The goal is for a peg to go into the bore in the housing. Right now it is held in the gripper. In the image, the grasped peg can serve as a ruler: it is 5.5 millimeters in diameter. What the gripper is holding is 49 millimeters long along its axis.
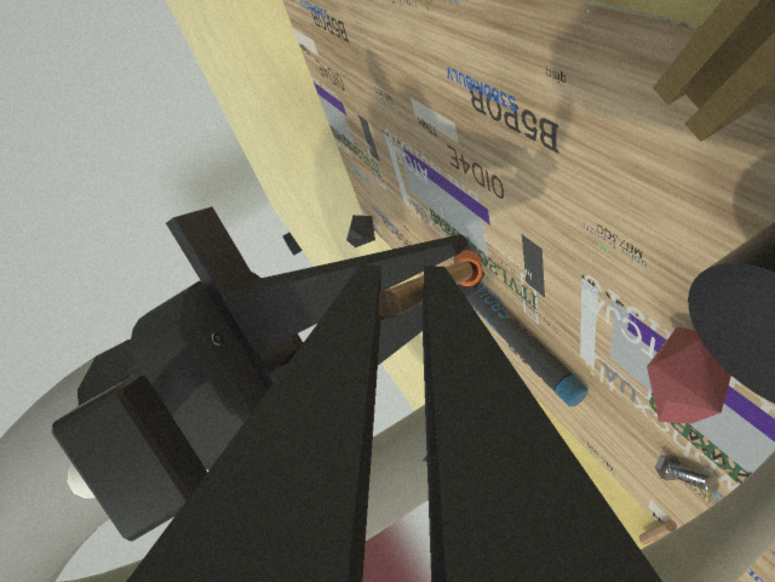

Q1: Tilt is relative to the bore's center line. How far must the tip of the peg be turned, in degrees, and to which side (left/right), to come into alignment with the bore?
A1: 17 degrees, left

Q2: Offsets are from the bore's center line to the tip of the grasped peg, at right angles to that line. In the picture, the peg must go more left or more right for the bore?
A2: More right

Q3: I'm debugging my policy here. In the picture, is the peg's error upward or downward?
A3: Upward

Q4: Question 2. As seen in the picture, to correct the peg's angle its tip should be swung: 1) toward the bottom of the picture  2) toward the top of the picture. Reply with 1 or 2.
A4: 2

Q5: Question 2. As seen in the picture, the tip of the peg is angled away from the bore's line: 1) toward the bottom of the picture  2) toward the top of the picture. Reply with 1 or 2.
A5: 1

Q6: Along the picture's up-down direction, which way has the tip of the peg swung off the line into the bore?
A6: Downward
